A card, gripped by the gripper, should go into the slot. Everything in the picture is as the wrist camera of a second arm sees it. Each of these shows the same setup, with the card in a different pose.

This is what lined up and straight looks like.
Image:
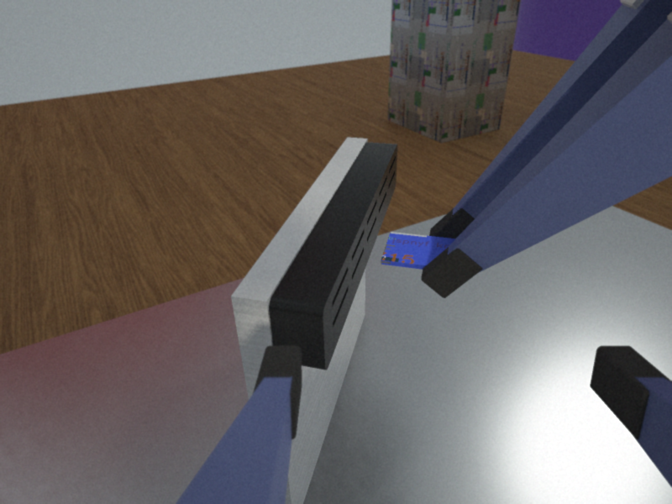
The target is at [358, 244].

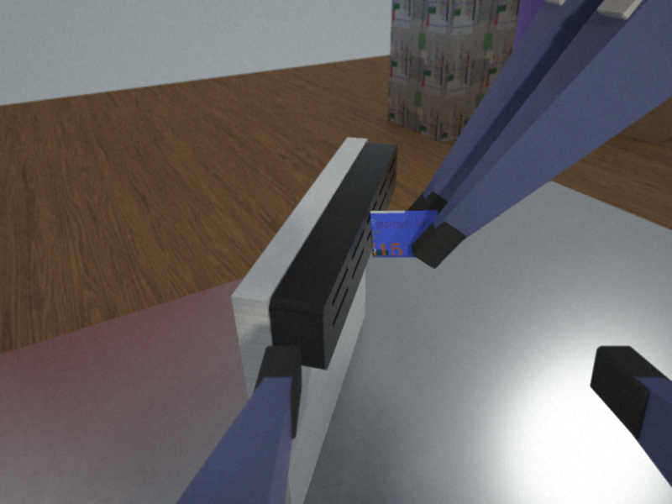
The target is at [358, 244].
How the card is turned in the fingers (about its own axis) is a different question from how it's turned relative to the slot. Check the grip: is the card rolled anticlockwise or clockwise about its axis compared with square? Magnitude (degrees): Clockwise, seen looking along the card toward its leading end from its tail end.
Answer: anticlockwise, 29 degrees
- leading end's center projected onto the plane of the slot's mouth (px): [364, 233]
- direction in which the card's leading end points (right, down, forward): [-1.00, 0.01, -0.02]

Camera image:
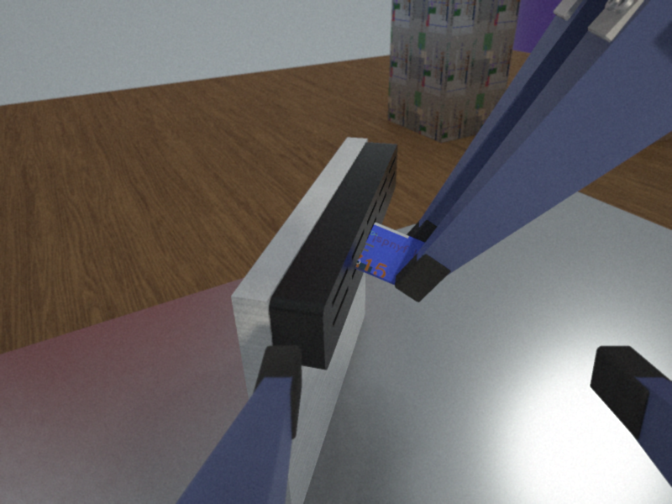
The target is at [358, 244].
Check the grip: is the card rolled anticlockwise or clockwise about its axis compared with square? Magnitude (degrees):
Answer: anticlockwise, 30 degrees
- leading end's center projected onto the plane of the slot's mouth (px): [359, 244]
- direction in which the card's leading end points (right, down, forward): [-0.92, -0.39, 0.11]

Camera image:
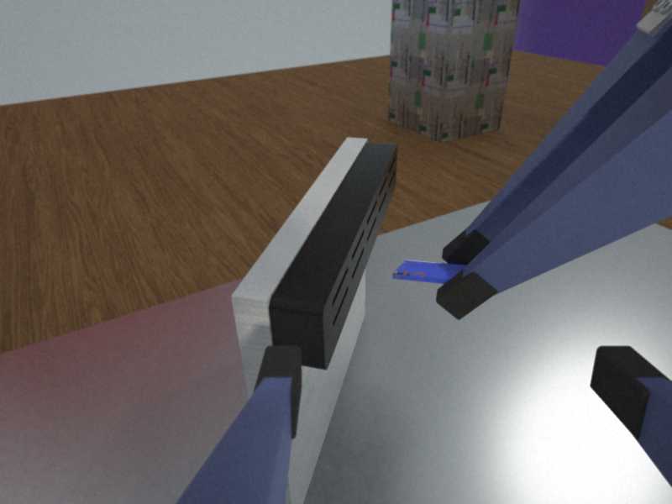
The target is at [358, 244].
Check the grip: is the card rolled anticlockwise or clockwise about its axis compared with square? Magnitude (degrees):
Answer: clockwise, 18 degrees
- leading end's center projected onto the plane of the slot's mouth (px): [358, 263]
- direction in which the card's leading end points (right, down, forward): [-0.93, -0.08, 0.36]

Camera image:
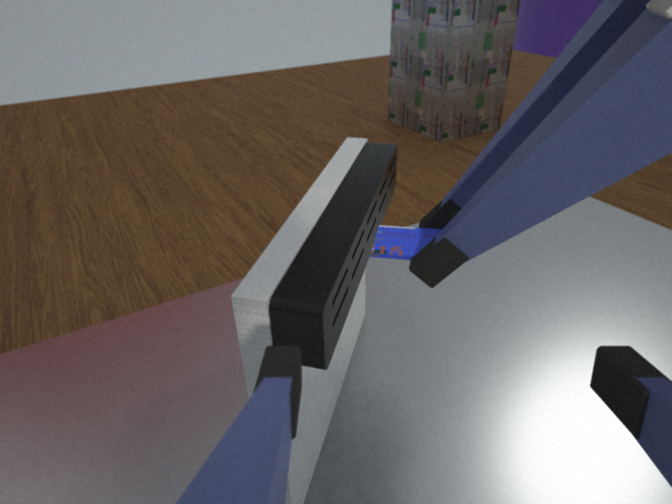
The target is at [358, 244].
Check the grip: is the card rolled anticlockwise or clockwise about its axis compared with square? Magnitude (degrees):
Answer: 0 degrees
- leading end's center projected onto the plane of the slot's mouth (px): [359, 238]
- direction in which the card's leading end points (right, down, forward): [-0.97, -0.08, 0.23]

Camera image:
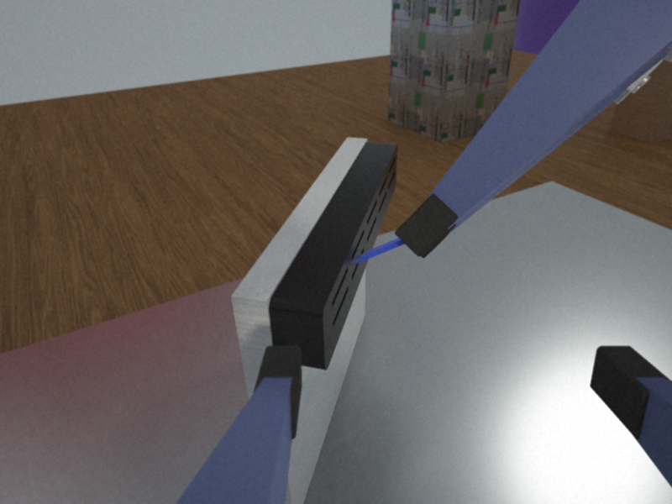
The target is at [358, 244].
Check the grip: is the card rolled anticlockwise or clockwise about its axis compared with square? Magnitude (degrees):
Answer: anticlockwise, 8 degrees
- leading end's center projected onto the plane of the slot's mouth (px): [356, 256]
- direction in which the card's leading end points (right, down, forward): [-0.82, 0.35, 0.46]

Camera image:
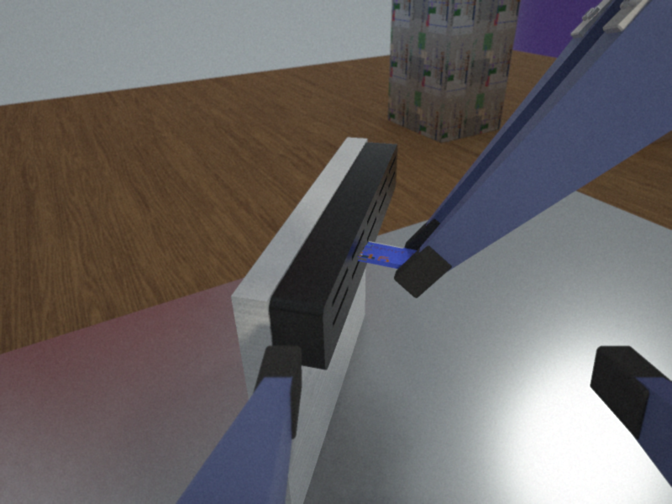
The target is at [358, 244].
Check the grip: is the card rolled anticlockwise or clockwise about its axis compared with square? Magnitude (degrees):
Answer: clockwise, 5 degrees
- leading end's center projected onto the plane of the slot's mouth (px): [359, 250]
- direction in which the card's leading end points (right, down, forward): [-0.96, -0.19, 0.21]

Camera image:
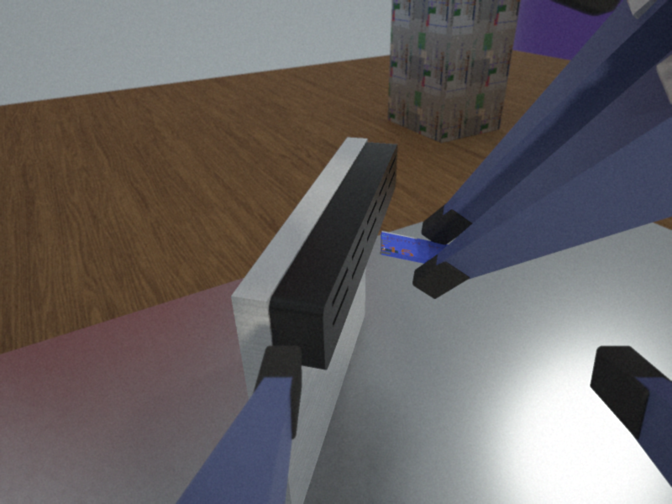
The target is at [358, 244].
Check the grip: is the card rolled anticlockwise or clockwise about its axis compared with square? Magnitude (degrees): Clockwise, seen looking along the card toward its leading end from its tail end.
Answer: clockwise, 27 degrees
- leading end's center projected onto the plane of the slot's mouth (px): [358, 239]
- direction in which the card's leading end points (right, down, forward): [-0.98, -0.20, 0.02]
